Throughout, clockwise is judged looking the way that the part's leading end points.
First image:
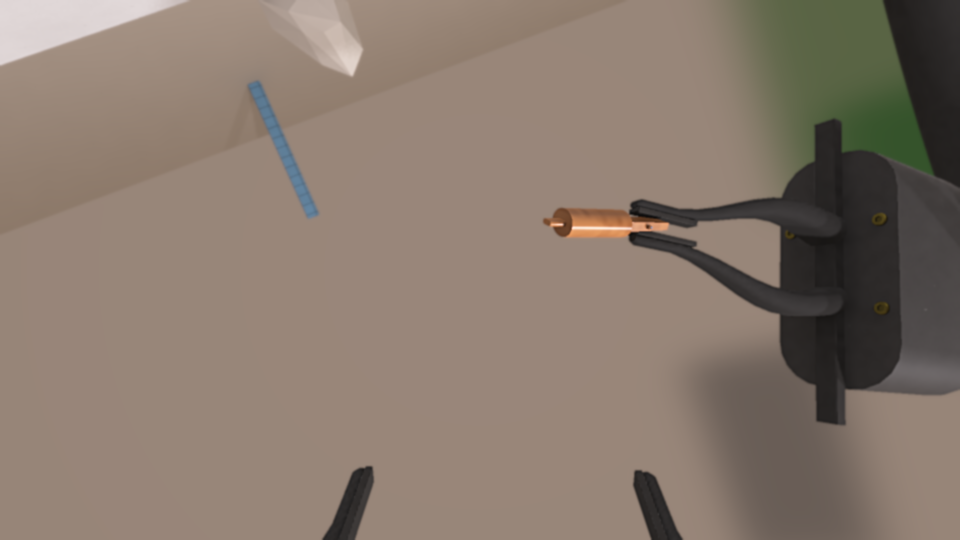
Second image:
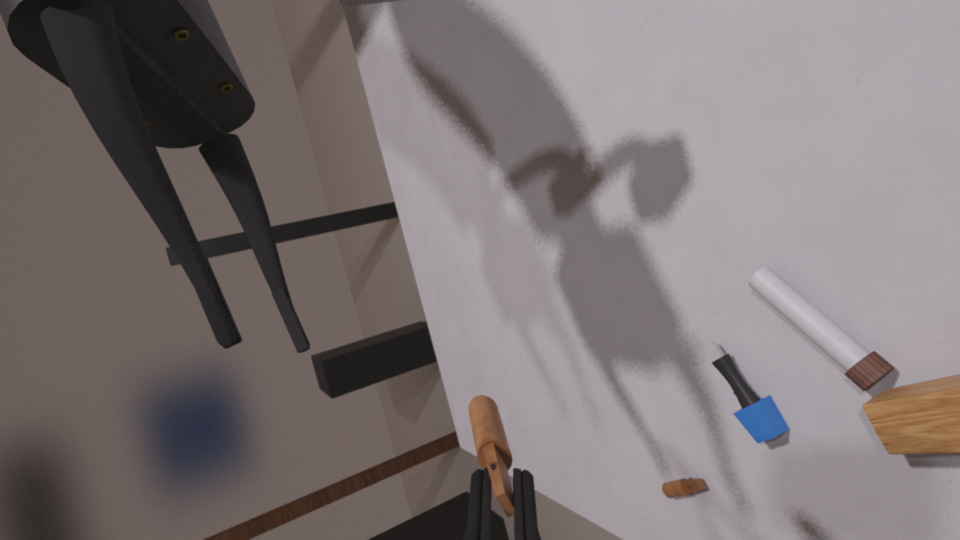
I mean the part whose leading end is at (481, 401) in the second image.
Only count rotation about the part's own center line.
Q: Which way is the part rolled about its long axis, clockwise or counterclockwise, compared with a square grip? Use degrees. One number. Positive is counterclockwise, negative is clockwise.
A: 25
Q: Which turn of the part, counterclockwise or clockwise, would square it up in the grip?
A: Clockwise
